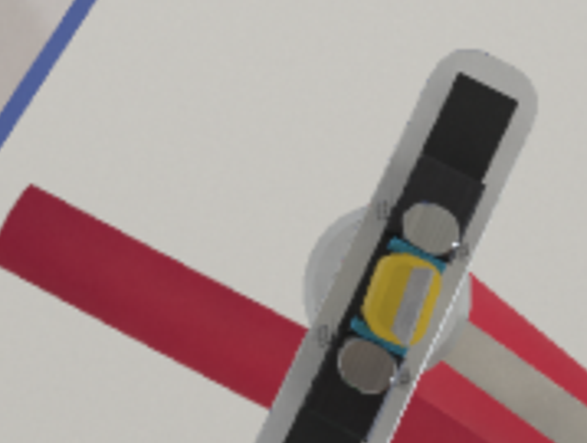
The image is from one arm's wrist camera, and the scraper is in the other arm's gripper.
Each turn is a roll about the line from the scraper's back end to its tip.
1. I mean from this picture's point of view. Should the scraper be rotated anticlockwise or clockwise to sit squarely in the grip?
Clockwise
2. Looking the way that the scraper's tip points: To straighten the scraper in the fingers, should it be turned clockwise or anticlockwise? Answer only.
Anticlockwise
